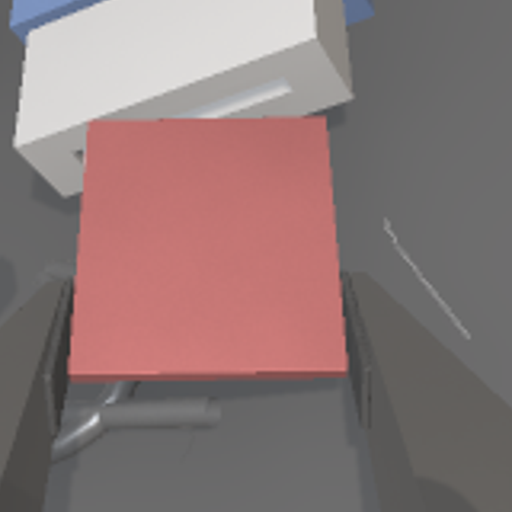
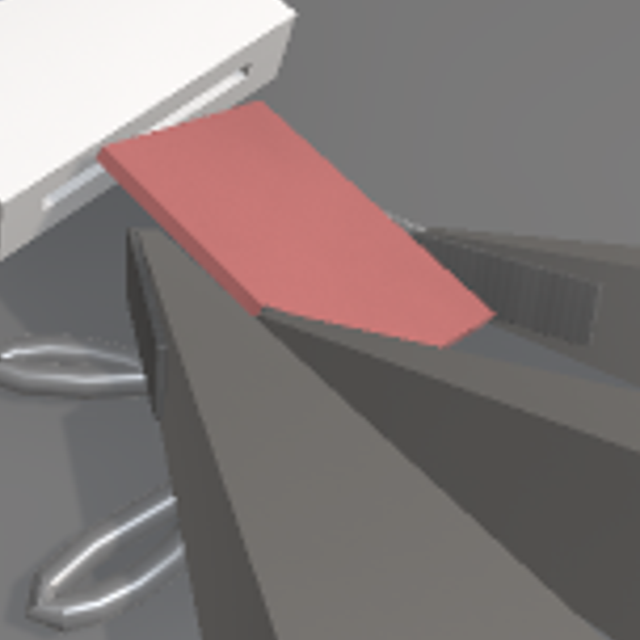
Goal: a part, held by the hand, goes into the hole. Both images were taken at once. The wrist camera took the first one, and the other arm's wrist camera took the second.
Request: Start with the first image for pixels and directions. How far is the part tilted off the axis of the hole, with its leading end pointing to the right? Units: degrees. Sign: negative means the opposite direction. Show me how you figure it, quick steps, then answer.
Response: Leading end at (207, 122)
50 mm back along its center line: (208, 375)
If it were straight, that would be at (208, 375)
The difference has a component of 0.0 px to the right
At about 6.78 px/mm, that's 0.0 / 6.78 = 0.0 mm
Its rear end leans asin(0.0 / 50) = 0° that way
Final answer: 0

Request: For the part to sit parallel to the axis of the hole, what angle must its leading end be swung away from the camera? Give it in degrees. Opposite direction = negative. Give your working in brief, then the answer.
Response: Leading end at (207, 122)
50 mm back along its center line: (208, 375)
If it were straight, that would be at (208, 375)
The difference has a component of 0.0 px nearer to the camera
At about 3.38 px/mm, that's 0.0 / 3.38 = 0.0 mm
Its rear end leans asin(0.0 / 50) = 0° that way
Final answer: 0

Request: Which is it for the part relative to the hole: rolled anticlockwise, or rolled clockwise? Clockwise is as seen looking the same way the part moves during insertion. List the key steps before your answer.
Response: Across its leading end, its midline runs from (88, 124) to (325, 120)
Matched to the hole, that would run from (105, 158) to (316, 84)
So it's rolled about 26° clockwise
Final answer: clockwise
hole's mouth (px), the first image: (179, 122)
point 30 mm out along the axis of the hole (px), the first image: (176, 262)
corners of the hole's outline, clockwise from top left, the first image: (71, 152), (284, 77), (293, 90), (82, 164)
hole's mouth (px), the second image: (150, 134)
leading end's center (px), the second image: (182, 127)
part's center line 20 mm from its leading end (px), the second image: (273, 214)
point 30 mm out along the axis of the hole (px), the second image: (288, 269)
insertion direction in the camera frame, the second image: [-0.62, -0.66, 0.42]
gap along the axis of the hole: 1.7 mm
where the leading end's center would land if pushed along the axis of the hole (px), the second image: (174, 120)
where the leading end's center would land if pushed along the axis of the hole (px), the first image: (207, 115)
